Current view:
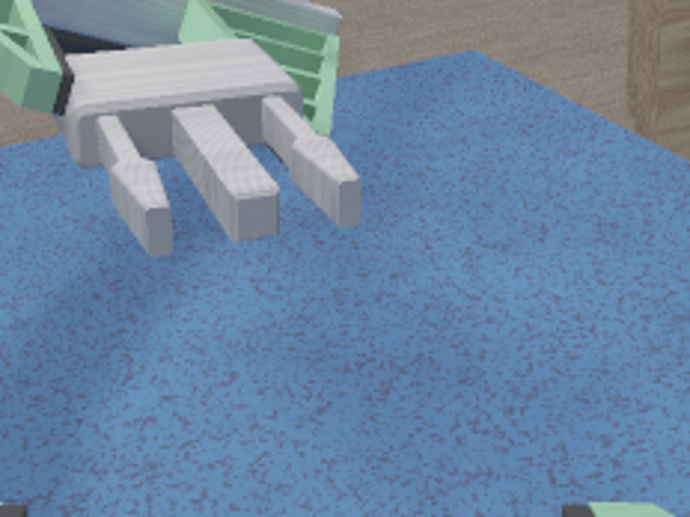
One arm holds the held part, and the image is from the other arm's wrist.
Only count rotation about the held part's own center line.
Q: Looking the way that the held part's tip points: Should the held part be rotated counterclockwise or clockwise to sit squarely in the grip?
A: Counterclockwise

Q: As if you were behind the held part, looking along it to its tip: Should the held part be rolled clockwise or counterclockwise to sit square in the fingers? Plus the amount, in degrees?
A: 20° counterclockwise
